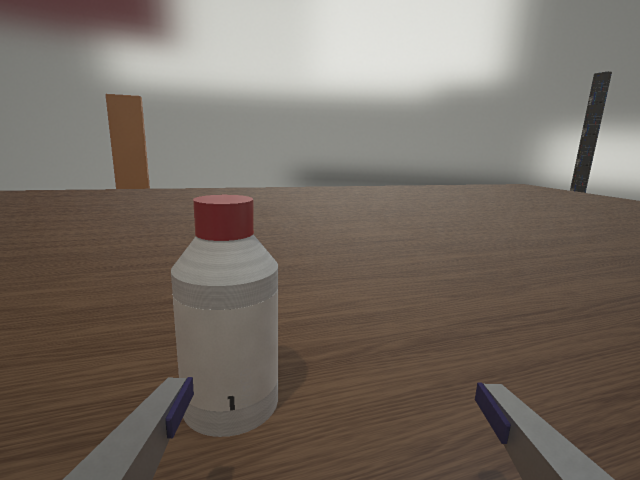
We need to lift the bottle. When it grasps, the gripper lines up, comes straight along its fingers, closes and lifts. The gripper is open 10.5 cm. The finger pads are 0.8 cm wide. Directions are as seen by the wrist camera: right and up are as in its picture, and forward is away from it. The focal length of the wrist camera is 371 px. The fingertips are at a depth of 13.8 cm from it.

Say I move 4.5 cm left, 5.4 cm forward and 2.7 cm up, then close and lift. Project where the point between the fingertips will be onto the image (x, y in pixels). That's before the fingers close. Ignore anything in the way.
(243, 294)

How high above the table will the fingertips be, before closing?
6.5 cm

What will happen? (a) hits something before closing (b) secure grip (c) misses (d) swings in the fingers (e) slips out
b

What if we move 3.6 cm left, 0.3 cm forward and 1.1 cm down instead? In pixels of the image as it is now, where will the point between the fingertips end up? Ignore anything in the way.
(241, 412)

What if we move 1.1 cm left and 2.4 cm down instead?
(306, 451)

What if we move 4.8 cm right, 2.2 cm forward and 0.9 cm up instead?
(444, 347)

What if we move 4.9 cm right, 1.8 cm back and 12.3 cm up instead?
(489, 30)

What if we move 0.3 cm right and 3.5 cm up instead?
(343, 294)

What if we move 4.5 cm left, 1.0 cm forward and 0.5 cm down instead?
(222, 390)

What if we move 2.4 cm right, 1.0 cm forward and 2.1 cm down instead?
(395, 432)
